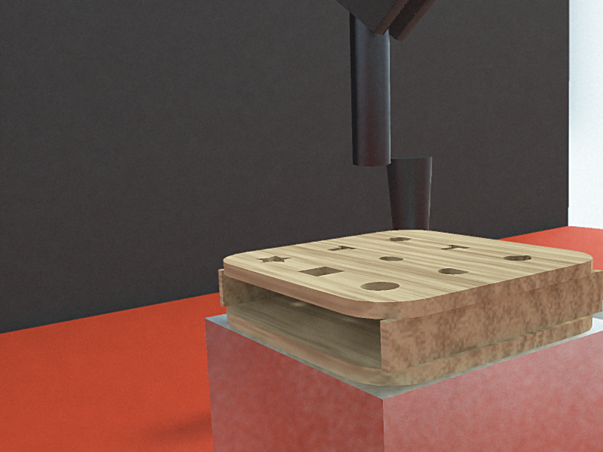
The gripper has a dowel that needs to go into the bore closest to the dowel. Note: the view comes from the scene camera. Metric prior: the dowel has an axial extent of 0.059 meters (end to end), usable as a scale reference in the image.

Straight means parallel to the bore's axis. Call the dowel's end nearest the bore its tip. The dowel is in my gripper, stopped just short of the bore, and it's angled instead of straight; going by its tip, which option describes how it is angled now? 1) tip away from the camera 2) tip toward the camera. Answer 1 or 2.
1

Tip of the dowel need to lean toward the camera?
Yes

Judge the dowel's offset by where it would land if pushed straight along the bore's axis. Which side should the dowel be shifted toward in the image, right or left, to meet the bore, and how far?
Right, 1.4 mm
